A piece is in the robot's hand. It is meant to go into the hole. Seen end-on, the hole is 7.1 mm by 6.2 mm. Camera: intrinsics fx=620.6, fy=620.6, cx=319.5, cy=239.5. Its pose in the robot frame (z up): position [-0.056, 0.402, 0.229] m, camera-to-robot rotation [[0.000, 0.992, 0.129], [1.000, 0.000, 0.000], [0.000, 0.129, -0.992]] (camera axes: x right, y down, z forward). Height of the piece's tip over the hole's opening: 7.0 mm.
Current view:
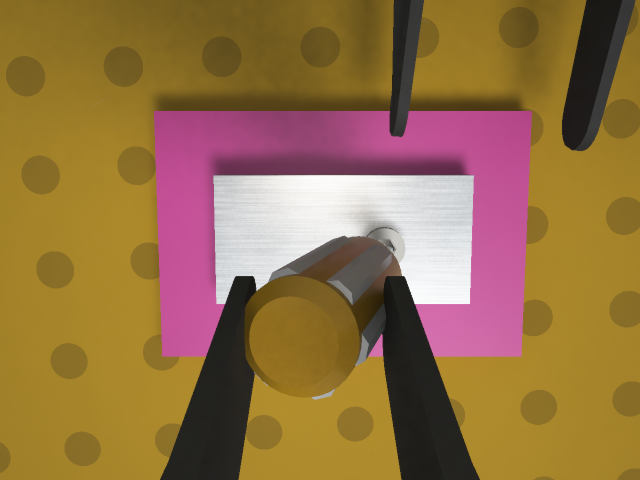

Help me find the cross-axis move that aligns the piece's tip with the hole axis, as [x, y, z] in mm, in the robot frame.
[-0.5, 0.4, 0.0]
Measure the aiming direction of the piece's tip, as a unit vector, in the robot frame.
[-0.01, 0.27, -0.96]
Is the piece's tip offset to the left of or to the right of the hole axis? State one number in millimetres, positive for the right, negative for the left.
-0.4
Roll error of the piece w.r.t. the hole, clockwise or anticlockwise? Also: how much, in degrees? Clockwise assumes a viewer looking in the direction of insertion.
18.6° clockwise
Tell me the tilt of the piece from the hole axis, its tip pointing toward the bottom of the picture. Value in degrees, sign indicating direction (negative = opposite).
-0.7
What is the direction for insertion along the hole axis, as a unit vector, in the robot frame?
[0.00, 0.00, -1.00]
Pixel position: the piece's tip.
(385, 253)
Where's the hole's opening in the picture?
(384, 249)
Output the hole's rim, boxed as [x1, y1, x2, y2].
[374, 239, 394, 258]
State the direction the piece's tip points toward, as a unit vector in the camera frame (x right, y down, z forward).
[0.27, -0.14, 0.95]
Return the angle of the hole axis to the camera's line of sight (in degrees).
10.2
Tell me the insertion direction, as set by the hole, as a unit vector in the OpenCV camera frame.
[0.00, -0.13, 0.99]
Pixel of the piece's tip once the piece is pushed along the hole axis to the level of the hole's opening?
(383, 250)
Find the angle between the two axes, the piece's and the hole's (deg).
15.4
